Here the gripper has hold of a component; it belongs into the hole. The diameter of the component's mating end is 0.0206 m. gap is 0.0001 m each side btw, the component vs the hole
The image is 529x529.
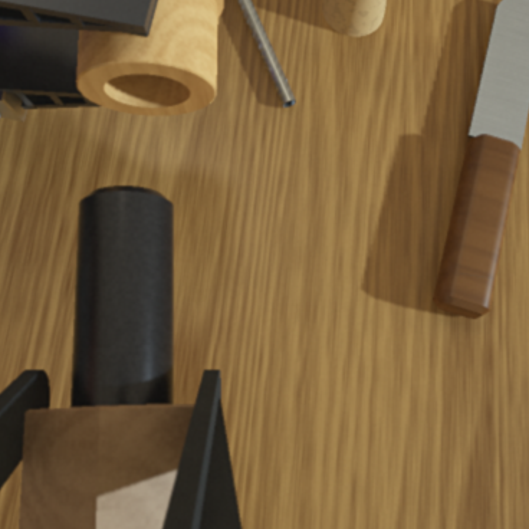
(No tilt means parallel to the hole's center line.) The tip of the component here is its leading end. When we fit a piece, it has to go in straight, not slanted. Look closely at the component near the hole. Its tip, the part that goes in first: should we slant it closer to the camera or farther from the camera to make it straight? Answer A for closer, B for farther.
A
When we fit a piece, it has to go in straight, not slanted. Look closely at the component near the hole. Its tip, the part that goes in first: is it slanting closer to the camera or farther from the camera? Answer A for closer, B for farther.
B
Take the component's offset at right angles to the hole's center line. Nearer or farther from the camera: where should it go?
farther
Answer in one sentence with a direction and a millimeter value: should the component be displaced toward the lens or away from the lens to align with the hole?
It should be displaced 10.2 mm away from the lens.
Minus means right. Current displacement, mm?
3.8 mm
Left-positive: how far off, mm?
3.8 mm
